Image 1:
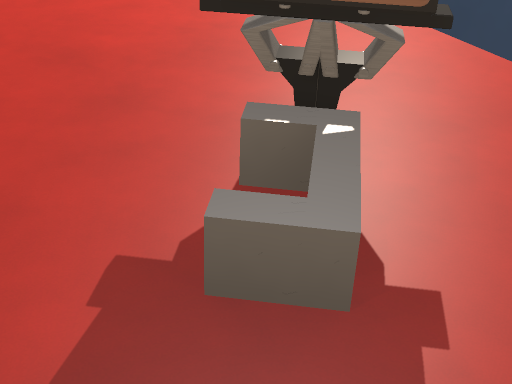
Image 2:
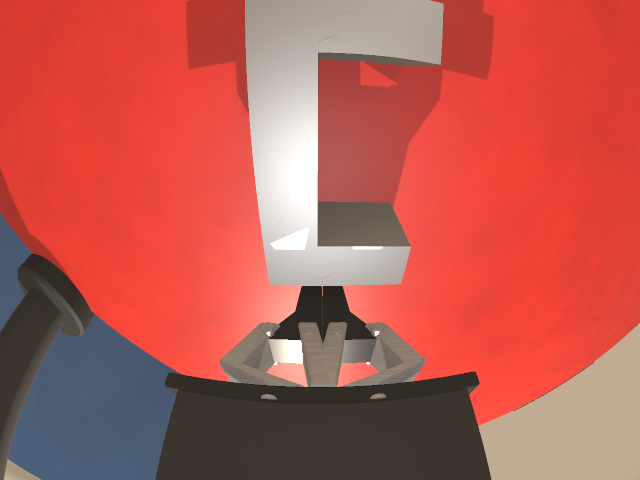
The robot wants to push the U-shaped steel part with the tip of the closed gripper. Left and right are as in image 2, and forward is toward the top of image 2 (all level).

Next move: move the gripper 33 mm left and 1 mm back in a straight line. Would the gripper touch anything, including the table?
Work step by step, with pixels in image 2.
Path of the gripper's tip: (321, 299) to (252, 300)
Height above the table: 23 mm to 23 mm
Nothing is in the way.
Answer: No
